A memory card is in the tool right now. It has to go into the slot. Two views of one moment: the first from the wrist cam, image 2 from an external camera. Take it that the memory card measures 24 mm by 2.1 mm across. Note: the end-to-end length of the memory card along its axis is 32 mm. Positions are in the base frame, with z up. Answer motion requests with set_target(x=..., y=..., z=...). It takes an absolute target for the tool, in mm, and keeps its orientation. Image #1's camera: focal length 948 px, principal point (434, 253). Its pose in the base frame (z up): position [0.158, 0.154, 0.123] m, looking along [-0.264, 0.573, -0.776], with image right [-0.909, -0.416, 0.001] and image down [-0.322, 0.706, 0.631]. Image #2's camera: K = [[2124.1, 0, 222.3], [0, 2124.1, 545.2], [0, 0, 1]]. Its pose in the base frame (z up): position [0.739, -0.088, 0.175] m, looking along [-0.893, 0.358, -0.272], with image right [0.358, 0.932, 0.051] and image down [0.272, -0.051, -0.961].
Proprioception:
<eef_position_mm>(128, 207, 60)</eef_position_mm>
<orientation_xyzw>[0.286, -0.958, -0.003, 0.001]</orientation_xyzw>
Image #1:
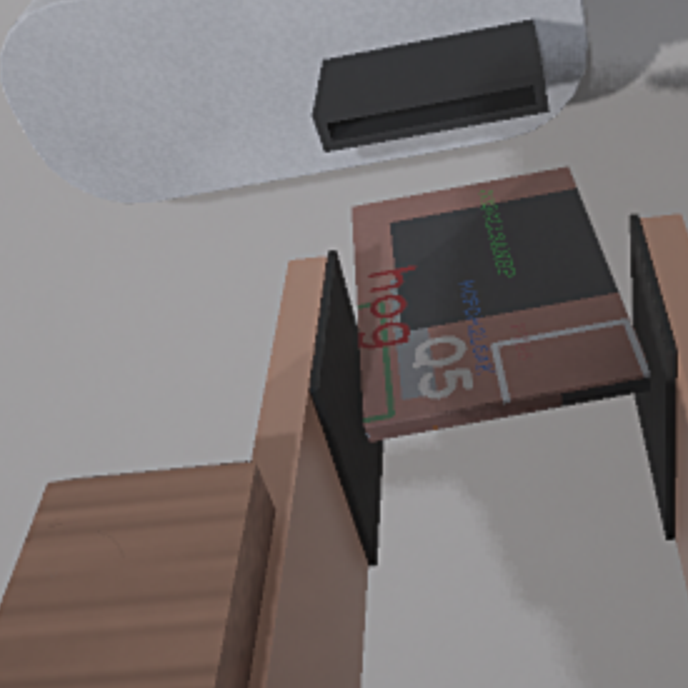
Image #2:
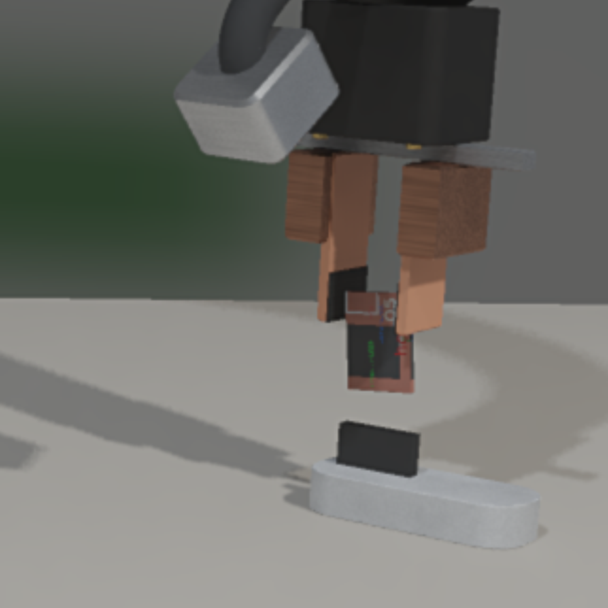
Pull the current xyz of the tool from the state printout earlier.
(128, 207, 60)
